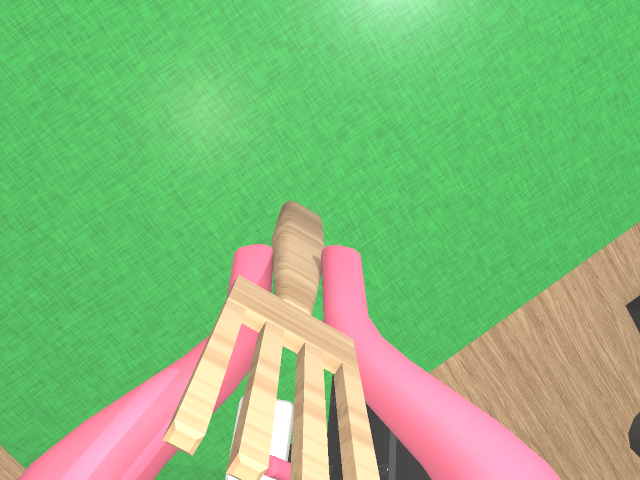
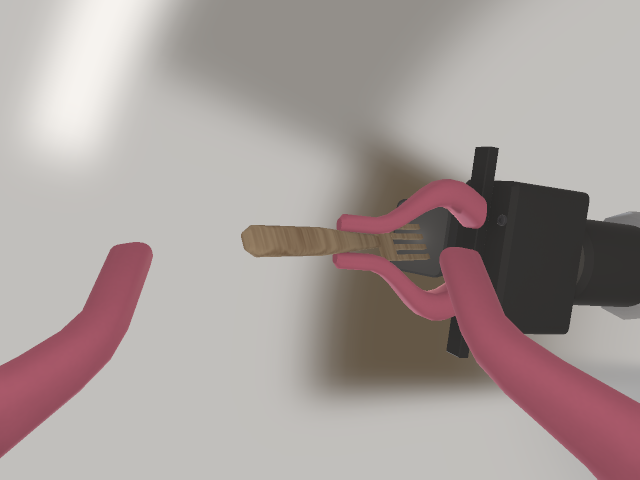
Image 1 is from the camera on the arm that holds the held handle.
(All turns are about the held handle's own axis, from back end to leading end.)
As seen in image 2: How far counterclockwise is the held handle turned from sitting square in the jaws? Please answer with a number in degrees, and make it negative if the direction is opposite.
30

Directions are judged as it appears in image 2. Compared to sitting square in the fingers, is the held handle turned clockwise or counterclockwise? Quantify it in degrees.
Counterclockwise, 30°

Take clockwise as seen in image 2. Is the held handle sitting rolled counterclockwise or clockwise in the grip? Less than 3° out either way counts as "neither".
Counterclockwise
